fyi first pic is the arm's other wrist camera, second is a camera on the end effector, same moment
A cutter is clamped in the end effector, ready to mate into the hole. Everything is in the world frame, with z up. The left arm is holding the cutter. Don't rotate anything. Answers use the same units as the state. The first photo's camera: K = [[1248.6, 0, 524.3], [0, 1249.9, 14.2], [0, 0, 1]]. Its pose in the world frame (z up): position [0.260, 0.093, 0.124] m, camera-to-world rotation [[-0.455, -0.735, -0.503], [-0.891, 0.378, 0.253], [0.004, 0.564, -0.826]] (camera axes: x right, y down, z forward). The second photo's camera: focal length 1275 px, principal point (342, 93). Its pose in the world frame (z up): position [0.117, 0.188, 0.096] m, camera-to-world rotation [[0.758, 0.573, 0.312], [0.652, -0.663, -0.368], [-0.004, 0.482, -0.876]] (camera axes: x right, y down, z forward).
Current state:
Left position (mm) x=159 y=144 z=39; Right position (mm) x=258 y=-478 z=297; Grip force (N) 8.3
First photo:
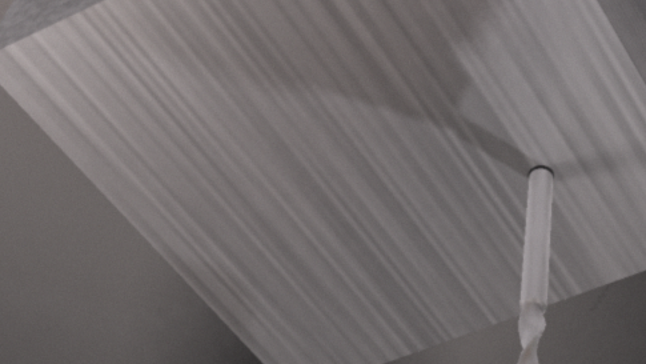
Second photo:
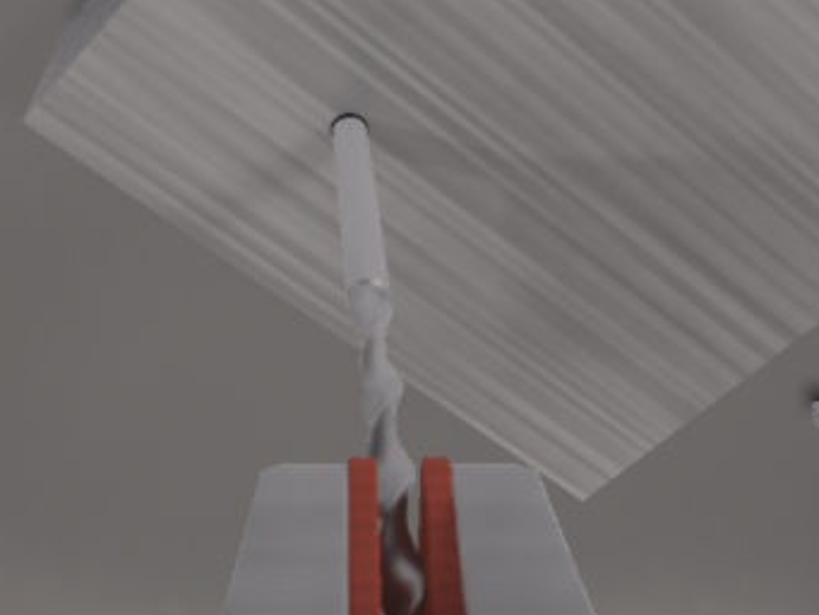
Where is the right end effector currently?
x=258 y=-478 z=297
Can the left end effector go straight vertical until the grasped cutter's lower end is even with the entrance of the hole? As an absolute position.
x=159 y=144 z=39
